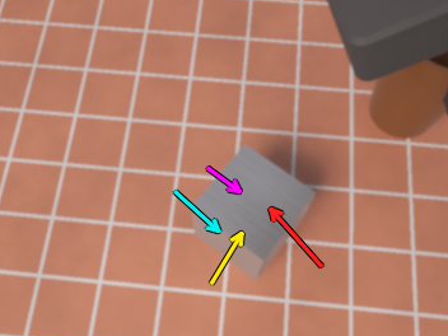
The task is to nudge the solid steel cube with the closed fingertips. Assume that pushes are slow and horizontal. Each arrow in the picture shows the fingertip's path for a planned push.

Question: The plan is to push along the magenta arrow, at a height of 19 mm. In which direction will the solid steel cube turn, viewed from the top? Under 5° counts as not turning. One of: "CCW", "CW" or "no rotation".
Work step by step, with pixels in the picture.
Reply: The push goes from (208, 168) to (239, 191).
In the picture, it goes mostly right.
The center of mass is at (250, 214). Projected to the push's height, it's at (249, 218).
The push's line passes above the center of mass.
Pushing right, above the center of mass, turns it clockwise.
Answer: CW
